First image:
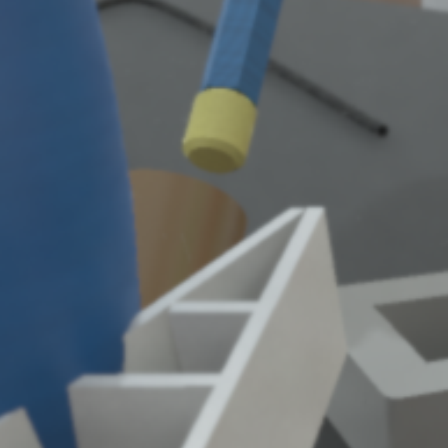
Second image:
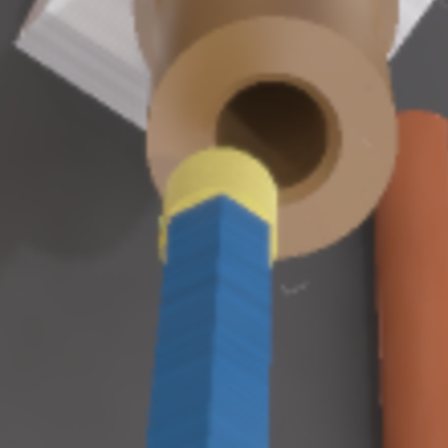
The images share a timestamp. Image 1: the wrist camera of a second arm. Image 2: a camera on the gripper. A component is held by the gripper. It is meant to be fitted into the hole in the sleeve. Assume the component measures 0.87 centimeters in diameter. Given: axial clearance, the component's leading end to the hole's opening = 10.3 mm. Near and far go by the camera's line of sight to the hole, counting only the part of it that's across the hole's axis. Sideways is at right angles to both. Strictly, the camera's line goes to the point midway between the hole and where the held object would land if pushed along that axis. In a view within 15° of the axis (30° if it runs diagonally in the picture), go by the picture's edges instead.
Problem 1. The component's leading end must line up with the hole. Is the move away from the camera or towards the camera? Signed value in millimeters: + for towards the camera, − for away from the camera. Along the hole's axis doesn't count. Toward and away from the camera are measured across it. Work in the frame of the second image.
0.8
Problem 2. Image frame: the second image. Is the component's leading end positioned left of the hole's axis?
Yes
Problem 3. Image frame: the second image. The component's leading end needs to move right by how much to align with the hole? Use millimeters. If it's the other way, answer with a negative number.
4.1
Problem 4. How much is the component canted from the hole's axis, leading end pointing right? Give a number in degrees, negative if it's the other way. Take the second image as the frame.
1
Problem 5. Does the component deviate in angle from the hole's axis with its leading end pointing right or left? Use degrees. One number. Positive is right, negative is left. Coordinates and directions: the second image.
1
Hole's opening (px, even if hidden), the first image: [172, 209]
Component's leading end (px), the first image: [212, 160]
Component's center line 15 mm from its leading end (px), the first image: [234, 75]
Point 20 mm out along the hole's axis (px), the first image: [201, 90]
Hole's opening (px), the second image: [271, 140]
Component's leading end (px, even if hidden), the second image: [220, 197]
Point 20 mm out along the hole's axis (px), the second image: [275, 234]
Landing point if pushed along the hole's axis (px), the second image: [221, 151]
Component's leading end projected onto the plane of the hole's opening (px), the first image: [198, 222]
